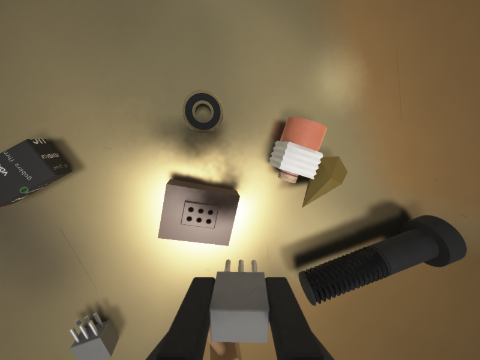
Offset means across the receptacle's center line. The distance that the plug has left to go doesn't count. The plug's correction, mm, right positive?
-15.4 mm
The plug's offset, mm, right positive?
15.4 mm
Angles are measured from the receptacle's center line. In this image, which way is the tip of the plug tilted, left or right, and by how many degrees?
Right, 11 degrees
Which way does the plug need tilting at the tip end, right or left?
Left
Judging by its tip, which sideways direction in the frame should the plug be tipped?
Left
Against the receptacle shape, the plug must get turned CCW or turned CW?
CW
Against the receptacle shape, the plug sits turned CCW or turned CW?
CCW
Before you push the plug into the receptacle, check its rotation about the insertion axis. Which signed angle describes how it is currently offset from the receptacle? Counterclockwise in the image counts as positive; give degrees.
+13°
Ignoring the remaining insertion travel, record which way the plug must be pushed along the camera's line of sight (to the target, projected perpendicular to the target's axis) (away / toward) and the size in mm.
Toward, 11.9 mm
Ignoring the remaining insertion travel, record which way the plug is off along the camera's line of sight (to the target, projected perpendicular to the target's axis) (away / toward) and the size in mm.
Away, 11.9 mm
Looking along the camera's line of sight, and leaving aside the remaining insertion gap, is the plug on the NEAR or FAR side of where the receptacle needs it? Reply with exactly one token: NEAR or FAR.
FAR
